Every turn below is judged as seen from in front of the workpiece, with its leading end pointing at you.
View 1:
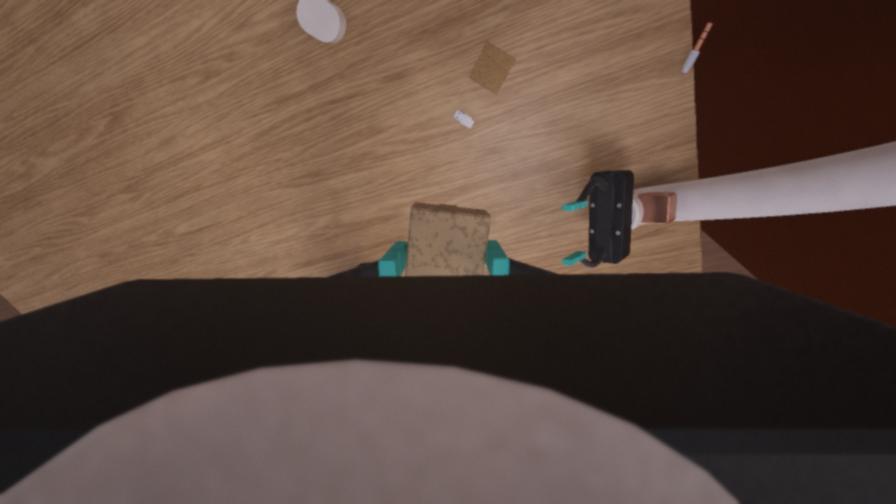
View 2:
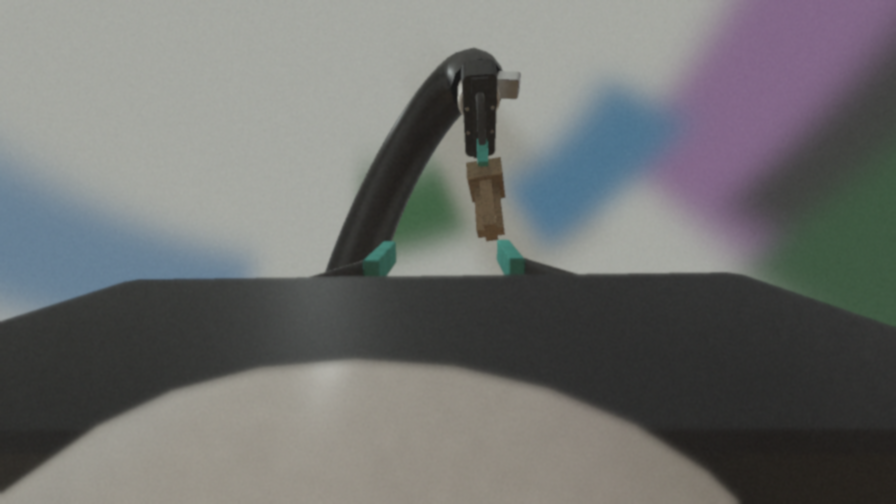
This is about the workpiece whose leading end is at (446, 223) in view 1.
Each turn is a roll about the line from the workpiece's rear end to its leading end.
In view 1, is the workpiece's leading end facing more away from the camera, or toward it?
away
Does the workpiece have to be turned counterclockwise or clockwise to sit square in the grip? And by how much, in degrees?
clockwise, 7 degrees
